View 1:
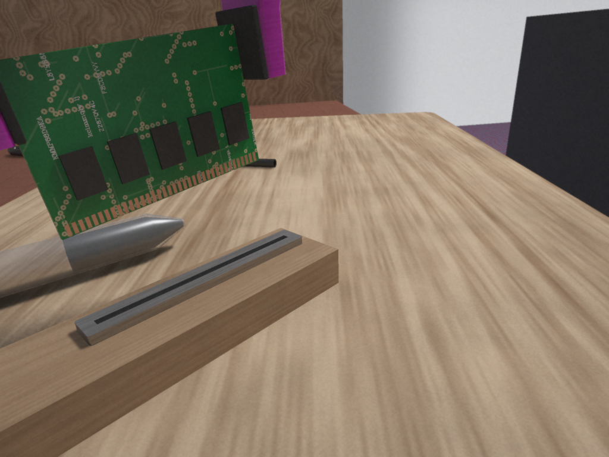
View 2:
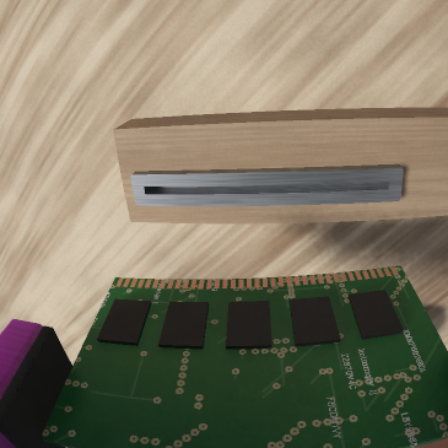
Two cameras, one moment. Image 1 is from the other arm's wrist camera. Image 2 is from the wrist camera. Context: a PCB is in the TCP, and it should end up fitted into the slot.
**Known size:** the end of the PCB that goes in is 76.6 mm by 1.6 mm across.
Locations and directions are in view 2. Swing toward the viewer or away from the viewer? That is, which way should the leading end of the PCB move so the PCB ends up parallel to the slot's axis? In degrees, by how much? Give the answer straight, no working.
0.3° away
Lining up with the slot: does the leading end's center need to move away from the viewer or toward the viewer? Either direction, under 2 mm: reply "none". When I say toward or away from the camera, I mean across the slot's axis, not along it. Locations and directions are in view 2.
toward
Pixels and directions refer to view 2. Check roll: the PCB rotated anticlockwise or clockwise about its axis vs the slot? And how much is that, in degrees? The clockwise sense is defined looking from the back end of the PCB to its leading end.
1.0° clockwise
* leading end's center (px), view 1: (174,193)
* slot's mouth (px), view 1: (206,272)
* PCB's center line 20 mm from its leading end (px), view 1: (158,138)
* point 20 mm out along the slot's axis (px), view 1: (198,220)
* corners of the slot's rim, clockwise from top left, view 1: (95,319), (282,235), (287,237), (99,323)
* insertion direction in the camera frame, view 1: [0.04, 0.91, 0.40]
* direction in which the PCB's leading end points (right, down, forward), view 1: [0.13, 0.88, 0.45]
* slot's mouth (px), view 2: (263,189)
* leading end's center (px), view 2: (258,279)
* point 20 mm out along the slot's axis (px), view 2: (258,221)
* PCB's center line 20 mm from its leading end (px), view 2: (259,337)
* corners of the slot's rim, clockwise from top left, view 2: (145,186), (387,181), (386,189), (147,194)
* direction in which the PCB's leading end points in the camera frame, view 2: [0.04, -0.33, 0.94]
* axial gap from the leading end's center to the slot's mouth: 26.3 mm
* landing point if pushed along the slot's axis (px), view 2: (264,229)
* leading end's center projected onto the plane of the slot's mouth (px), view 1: (186,260)
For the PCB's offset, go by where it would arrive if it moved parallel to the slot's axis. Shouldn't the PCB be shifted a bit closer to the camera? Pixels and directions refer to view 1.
Yes
